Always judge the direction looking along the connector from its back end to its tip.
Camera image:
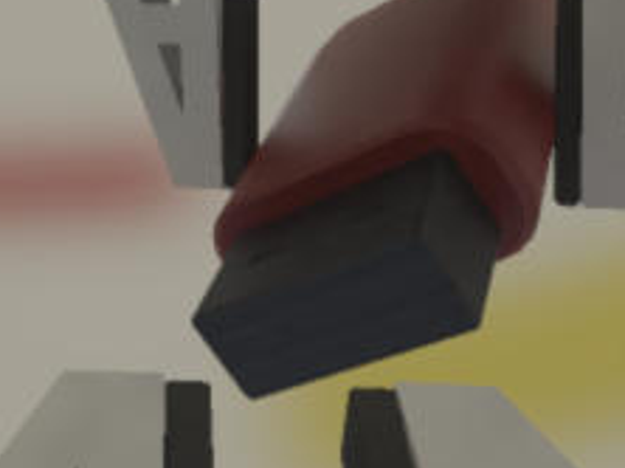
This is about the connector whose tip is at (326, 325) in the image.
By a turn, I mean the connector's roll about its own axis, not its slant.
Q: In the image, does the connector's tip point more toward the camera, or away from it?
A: Toward

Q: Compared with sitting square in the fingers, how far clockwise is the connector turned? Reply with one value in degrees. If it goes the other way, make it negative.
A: +28
